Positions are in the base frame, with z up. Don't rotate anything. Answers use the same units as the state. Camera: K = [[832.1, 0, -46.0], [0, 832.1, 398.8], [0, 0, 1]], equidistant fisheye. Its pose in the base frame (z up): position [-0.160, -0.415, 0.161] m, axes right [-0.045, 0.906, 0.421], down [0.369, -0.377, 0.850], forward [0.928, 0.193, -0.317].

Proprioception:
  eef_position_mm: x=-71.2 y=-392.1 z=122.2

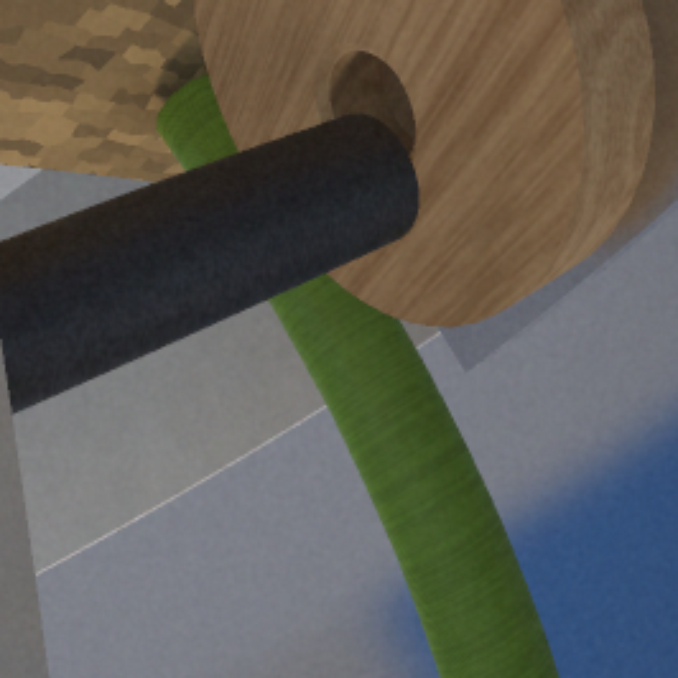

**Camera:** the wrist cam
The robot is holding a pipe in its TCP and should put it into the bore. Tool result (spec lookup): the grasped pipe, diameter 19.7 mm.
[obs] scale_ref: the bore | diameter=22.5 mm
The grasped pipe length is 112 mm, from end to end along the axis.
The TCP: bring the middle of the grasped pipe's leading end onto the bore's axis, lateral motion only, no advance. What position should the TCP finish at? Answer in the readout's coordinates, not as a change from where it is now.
x=-56.9 y=-390.8 z=104.8
